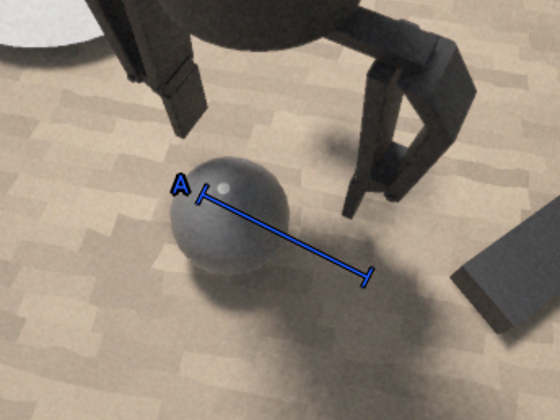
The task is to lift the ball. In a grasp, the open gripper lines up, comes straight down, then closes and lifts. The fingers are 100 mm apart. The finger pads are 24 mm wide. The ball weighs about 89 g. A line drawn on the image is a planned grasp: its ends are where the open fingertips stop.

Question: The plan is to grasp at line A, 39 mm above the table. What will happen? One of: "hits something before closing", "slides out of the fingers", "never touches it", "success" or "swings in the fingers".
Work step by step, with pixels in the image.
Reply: Open fingertips: [202, 194] and [367, 277]
Way in: a finger hits the ball at [195, 175].
Answer: hits something before closing
